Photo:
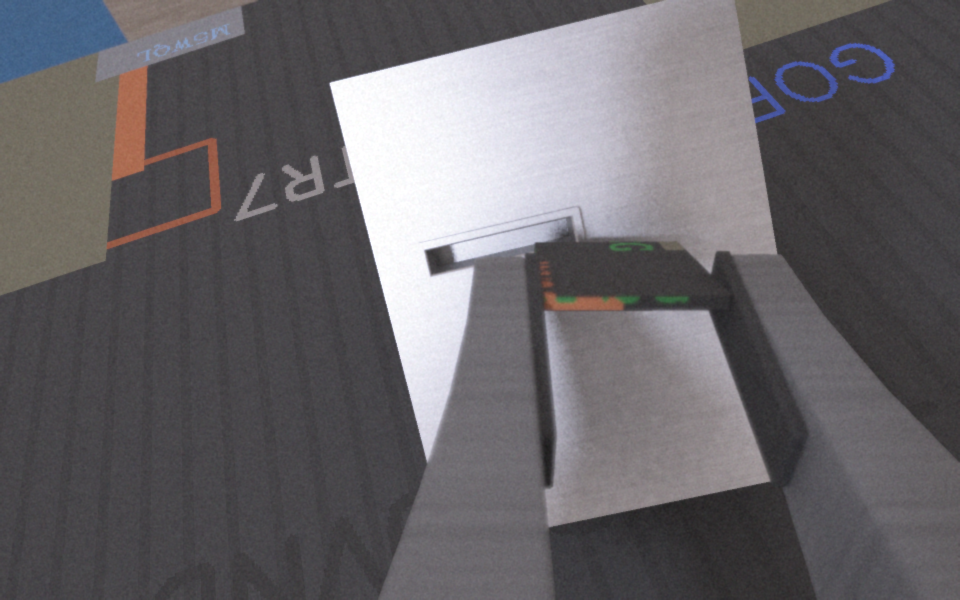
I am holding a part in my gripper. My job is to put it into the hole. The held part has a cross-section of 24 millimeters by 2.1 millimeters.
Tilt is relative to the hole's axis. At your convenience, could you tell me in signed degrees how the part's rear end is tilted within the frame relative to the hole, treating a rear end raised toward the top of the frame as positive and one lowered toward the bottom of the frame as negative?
-7°

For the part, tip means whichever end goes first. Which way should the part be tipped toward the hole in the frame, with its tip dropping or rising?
dropping

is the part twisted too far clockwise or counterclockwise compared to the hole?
clockwise

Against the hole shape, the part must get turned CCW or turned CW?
CCW

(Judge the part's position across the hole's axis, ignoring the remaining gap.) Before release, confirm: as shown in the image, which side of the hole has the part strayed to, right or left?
Right

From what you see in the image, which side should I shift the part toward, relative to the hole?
The left
